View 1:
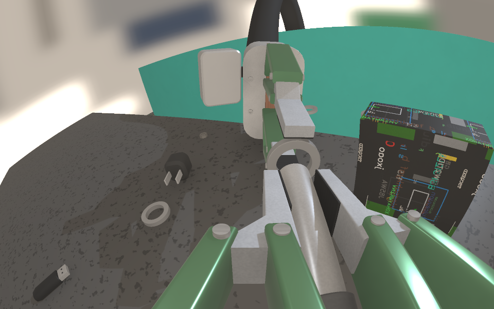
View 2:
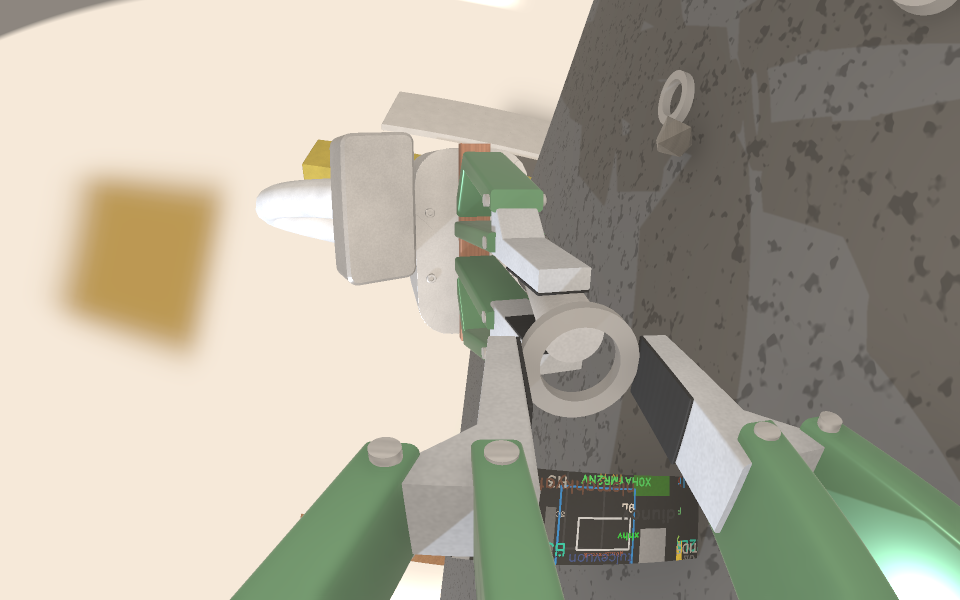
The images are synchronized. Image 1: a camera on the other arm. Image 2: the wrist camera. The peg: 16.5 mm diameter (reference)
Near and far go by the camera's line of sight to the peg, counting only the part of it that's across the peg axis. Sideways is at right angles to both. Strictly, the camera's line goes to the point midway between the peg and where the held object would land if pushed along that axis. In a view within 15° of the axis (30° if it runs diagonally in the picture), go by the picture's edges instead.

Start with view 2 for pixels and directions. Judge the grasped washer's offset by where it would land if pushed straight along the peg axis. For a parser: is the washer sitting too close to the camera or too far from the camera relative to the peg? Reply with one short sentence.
It is too far from the camera.

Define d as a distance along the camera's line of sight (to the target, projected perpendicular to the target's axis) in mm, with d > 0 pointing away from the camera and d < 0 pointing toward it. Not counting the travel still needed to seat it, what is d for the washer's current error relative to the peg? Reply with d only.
1.6
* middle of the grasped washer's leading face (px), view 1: (294,164)
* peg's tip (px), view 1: (293,177)
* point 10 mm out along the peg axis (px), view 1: (289,164)
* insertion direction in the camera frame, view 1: [0.00, 0.55, -0.83]
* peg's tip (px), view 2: (573,334)
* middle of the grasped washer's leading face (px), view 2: (577,357)
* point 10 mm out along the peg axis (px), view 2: (581,350)
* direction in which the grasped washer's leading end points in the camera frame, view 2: [0.00, -0.33, 0.95]
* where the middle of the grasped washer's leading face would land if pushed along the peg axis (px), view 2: (569,341)
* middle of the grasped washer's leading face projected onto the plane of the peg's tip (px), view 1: (297,175)
